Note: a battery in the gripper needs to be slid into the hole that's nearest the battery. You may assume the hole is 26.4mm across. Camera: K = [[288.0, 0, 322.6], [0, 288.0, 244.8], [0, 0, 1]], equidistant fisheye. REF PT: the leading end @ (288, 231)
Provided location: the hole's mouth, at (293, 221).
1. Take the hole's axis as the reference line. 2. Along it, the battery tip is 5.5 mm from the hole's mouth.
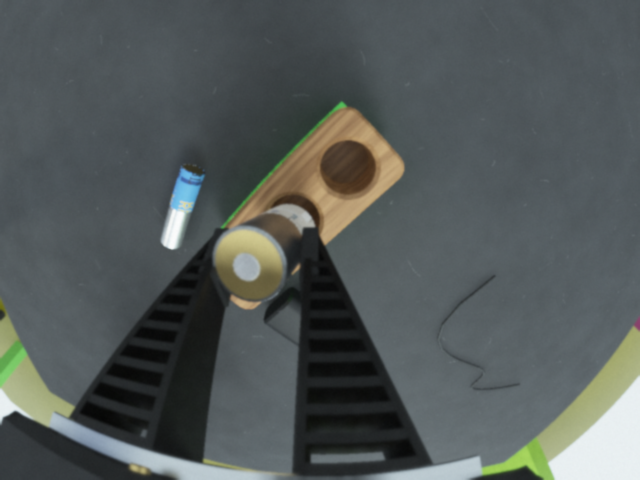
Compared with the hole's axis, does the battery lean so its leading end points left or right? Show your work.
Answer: Leading end at (288, 231)
50 mm back along its center line: (247, 266)
If it were straight, that would be at (272, 290)
The difference has a component of 30.5 px left
At about 3.11 px/mm, that's 30.5 / 3.11 = 9.8 mm
Its tail end leans asin(9.8 / 50) = 11° that way, so its leading end points right
Answer: Right
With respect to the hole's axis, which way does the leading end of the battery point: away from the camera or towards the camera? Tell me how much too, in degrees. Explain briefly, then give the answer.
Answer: Leading end at (288, 231)
50 mm back along its center line: (247, 266)
If it were straight, that would be at (272, 290)
The difference has a component of 14.9 px towards the camera
At about 2.59 px/mm, that's 14.9 / 2.59 = 5.8 mm
Its tail end leans asin(5.8 / 50) = 7° that way, so its leading end points away from the camera
Answer: Away, 7°
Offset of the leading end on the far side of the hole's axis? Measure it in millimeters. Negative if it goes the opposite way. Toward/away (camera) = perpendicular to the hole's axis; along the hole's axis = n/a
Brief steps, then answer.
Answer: Leading end at (288, 231), hole at (293, 221)
Gap along the axis ≈ 5.5 mm
Pushed straight in, it lands at (290, 226)
Its miss has a component of 5.9 px away from the camera
Scale that way ≈ 1.88 px/mm
Offset = 5.9 / 1.88 = 3.1 mm
Answer: 3.1
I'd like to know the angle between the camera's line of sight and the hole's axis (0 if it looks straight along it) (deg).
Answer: 21°
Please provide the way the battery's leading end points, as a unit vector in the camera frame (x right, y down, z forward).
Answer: [0.15, -0.27, 0.95]
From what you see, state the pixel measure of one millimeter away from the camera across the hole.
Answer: 1.9
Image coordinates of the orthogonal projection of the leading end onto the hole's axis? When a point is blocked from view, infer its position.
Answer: (292, 225)
